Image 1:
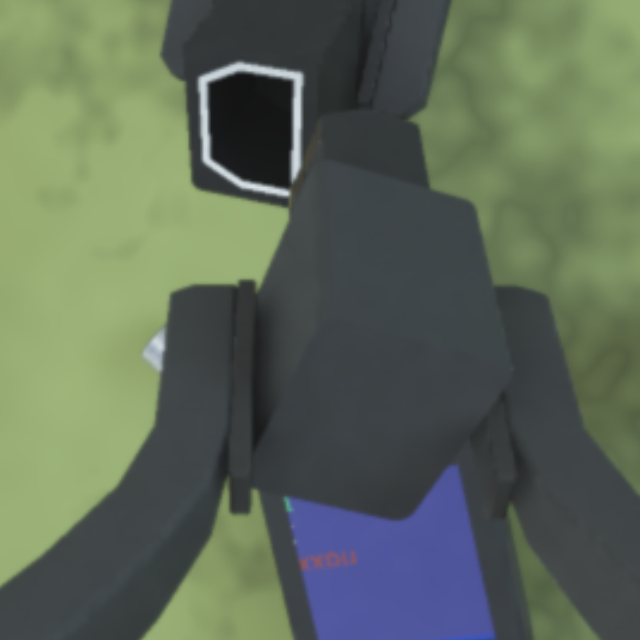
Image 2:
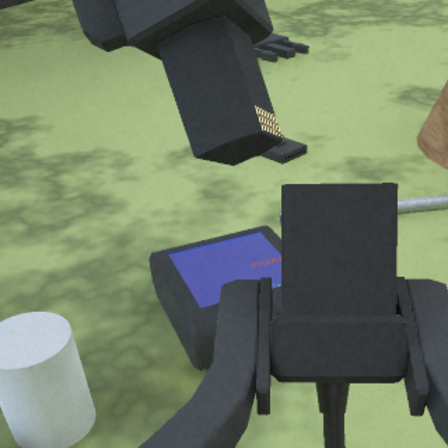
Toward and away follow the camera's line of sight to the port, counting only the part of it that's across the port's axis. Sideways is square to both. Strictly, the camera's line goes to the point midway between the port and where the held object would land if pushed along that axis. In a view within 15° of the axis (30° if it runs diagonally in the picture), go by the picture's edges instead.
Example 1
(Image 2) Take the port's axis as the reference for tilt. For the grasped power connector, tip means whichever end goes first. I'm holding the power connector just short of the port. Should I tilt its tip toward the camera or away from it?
Toward the camera.

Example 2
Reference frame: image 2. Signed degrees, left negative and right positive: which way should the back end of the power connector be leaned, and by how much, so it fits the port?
+18°

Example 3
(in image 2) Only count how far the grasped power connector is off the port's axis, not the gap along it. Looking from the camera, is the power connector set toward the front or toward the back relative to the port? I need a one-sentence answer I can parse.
It is set toward the front.

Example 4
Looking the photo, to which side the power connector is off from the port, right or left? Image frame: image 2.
Left

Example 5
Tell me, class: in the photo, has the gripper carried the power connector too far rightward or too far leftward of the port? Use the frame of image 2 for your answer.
It has carried it too far leftward.
